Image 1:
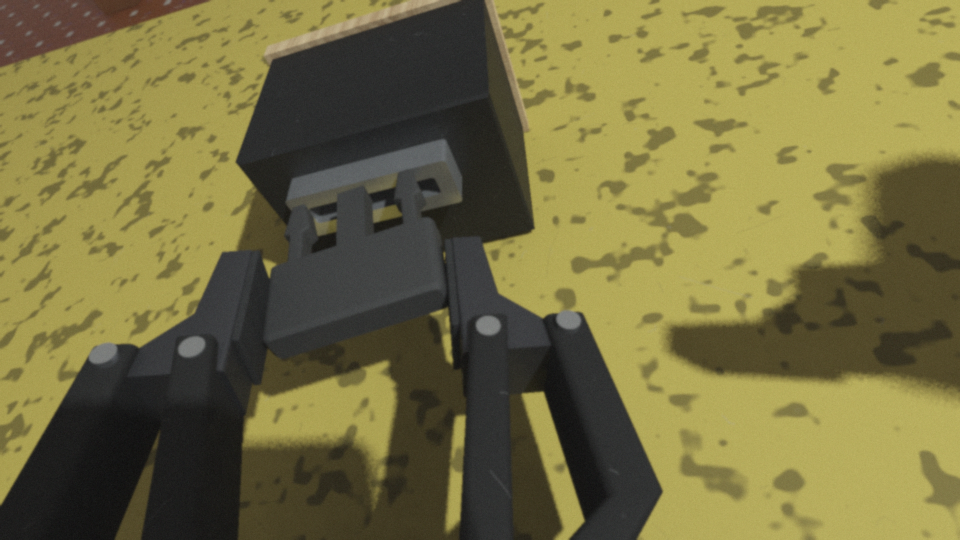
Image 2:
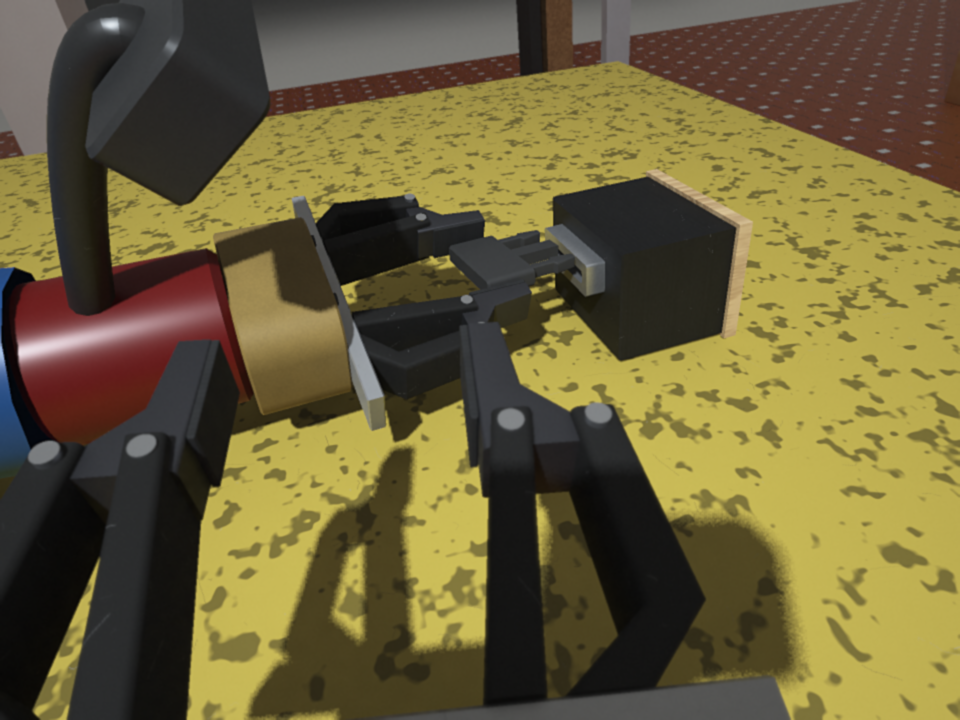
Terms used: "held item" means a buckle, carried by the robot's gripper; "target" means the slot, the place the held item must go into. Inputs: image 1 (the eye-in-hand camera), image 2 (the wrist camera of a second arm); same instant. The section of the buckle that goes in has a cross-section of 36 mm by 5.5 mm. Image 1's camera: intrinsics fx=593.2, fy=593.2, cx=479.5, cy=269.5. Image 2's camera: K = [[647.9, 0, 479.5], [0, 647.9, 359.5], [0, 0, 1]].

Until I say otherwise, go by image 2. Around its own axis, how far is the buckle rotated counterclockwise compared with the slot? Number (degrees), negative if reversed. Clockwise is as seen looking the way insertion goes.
-1
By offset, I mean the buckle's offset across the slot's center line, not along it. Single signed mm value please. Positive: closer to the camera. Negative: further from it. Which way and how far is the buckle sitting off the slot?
1.0
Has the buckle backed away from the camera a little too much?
No
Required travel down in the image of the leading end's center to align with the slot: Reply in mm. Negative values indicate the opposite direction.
6.6
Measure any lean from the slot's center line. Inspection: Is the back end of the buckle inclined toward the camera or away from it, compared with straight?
The back end is inclined 9° toward the camera.
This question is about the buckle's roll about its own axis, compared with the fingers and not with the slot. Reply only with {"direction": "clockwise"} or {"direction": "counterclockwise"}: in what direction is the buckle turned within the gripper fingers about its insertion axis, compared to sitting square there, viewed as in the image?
{"direction": "counterclockwise"}
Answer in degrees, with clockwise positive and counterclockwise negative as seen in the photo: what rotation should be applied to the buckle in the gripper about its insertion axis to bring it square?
+16°
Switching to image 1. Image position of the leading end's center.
[354, 196]
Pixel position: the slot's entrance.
[374, 201]
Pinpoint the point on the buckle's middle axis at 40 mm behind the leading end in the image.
[357, 313]
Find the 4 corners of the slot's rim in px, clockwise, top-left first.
[307, 208], [434, 177], [442, 193], [318, 223]
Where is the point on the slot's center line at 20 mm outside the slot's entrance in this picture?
[367, 257]
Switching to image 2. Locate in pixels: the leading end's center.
[554, 247]
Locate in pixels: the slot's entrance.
[564, 260]
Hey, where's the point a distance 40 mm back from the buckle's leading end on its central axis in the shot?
[474, 269]
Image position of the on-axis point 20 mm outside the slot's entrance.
[523, 270]
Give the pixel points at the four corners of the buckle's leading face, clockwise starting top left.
[536, 229], [574, 256], [574, 267], [536, 240]
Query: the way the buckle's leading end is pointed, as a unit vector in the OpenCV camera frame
[0.89, -0.29, 0.34]
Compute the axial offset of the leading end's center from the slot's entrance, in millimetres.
3.7 mm
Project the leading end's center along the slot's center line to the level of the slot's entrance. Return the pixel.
[562, 246]
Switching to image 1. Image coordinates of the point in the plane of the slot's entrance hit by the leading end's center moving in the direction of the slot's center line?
[356, 186]
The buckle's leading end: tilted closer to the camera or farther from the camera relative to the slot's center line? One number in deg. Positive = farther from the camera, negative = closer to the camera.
7
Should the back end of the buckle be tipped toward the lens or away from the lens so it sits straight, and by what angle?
Away from the lens, 7°
